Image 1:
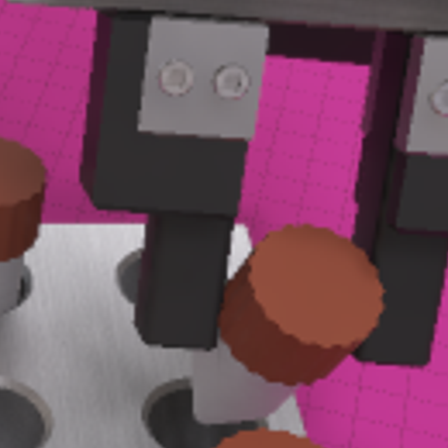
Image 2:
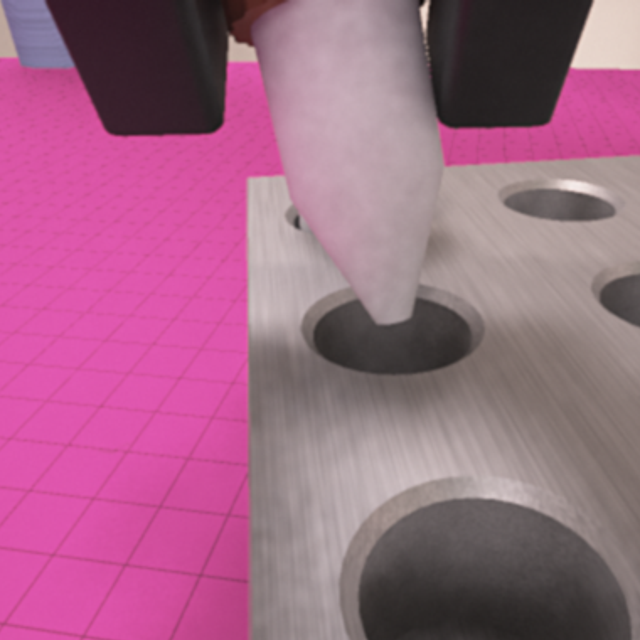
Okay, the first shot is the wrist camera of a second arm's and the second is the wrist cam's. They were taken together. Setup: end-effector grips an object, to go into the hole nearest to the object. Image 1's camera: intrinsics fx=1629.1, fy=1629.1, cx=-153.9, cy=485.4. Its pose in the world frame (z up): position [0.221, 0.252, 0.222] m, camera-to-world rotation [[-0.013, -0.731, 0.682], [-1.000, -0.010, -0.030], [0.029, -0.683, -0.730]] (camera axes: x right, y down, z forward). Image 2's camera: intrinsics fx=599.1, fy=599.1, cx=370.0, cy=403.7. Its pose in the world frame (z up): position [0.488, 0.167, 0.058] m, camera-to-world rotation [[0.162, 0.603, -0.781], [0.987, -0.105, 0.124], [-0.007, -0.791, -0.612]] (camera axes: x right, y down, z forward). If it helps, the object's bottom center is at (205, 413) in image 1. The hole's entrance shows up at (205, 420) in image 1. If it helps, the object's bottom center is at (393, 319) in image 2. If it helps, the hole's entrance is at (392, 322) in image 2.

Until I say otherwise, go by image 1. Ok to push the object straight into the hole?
Not yet. Tilt the object's back end 14° left and 16° away from the camera, pivoting on its bottom. Then push it straight in.
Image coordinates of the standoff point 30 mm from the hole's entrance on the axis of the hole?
(239, 290)
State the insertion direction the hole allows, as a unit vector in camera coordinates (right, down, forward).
[-0.03, 0.68, 0.73]
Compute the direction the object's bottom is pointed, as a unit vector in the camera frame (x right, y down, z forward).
[-0.18, 0.39, 0.90]
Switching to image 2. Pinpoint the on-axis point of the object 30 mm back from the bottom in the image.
(338, 39)
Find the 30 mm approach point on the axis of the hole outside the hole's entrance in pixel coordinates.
(397, 36)
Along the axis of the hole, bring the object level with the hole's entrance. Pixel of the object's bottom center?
(393, 326)
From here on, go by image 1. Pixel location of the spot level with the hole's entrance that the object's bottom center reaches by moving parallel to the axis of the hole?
(204, 417)
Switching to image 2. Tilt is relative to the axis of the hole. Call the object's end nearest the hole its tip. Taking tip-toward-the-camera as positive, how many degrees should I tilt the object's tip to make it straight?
-17 degrees
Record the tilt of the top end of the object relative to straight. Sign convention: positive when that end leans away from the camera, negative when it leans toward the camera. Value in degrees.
17°
